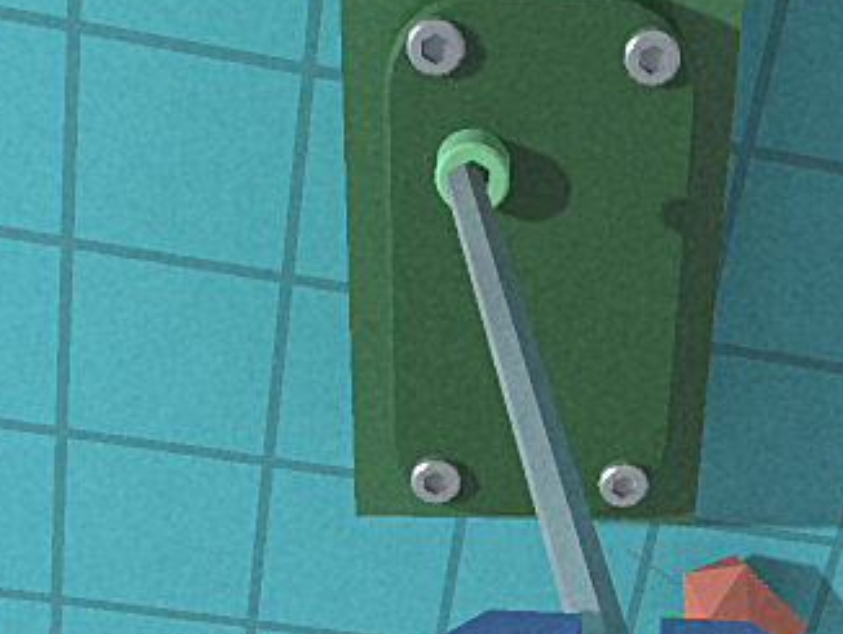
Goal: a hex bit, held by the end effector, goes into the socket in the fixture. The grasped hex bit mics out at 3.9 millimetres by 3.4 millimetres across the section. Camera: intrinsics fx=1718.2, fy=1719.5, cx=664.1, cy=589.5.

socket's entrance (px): (472, 180)
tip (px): (463, 180)
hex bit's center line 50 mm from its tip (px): (549, 468)
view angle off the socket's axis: 20.0 degrees
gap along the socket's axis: 10 mm
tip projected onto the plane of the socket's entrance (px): (465, 147)

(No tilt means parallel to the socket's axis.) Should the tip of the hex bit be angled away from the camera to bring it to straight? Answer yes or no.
yes

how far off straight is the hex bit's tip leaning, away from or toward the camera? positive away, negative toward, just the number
-5.0°

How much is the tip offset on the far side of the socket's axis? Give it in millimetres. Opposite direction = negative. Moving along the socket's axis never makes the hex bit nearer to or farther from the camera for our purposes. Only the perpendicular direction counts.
-3

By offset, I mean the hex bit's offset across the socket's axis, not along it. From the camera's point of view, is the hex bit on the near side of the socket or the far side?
The near side.

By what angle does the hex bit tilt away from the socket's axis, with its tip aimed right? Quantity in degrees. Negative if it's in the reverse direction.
-8.4

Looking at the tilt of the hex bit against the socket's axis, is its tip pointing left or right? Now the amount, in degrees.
left, 8.4 degrees

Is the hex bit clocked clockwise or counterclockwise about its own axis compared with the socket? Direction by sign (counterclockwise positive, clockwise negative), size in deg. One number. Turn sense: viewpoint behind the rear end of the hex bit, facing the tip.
1.2
